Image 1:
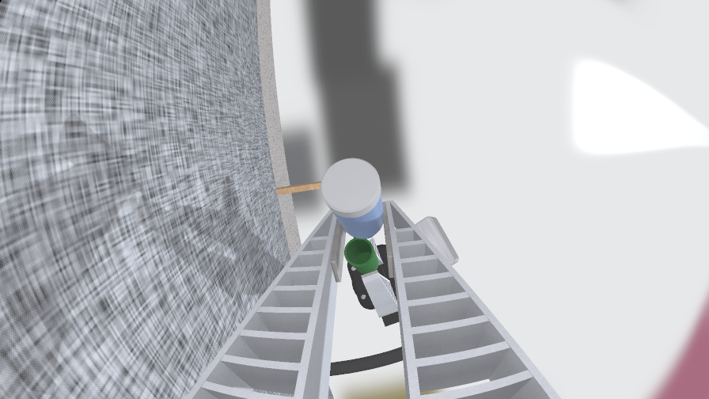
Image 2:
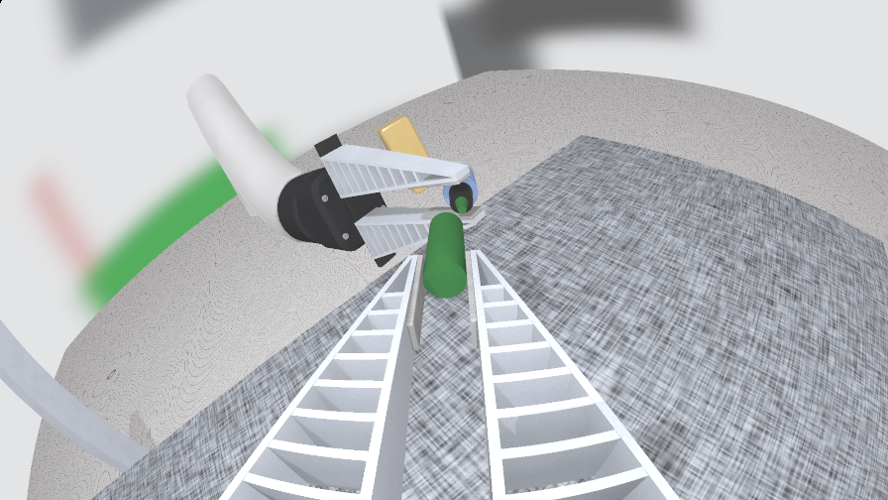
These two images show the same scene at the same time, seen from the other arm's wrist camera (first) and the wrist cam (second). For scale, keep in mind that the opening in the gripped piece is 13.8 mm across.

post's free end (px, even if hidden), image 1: (368, 232)
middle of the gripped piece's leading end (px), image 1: (358, 251)
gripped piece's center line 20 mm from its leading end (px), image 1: (363, 257)
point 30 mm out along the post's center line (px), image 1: (372, 243)
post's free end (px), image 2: (462, 210)
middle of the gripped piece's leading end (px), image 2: (446, 227)
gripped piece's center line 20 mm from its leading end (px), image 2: (445, 247)
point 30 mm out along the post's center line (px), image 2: (464, 238)
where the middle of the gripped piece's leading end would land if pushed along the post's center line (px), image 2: (446, 227)
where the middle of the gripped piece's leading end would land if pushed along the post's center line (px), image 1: (358, 251)

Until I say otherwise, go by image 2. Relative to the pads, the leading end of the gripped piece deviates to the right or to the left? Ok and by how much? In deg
0 degrees

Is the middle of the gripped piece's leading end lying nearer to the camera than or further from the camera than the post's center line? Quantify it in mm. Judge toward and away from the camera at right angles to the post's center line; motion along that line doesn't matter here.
8.9 mm further

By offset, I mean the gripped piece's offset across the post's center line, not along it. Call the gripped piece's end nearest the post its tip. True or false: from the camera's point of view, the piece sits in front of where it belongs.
False

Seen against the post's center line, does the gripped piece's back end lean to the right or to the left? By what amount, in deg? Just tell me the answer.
0 degrees
